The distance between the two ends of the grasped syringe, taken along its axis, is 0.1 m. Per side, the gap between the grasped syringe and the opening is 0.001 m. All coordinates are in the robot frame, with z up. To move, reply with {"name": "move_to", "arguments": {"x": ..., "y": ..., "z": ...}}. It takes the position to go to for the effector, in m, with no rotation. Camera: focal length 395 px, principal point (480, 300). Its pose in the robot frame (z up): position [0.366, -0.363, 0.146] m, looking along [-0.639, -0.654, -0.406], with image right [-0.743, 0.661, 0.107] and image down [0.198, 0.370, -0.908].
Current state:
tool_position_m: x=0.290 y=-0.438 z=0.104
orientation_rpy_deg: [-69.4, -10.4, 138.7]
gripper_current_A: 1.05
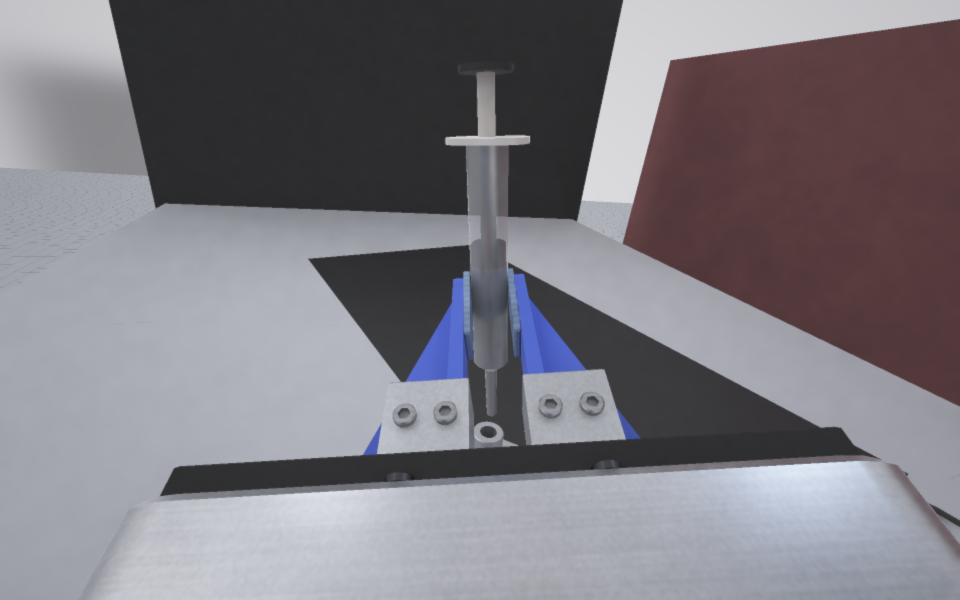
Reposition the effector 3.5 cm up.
{"name": "move_to", "arguments": {"x": 0.290, "y": -0.438, "z": 0.139}}

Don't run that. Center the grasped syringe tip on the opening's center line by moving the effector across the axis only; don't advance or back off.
{"name": "move_to", "arguments": {"x": 0.289, "y": -0.439, "z": 0.104}}
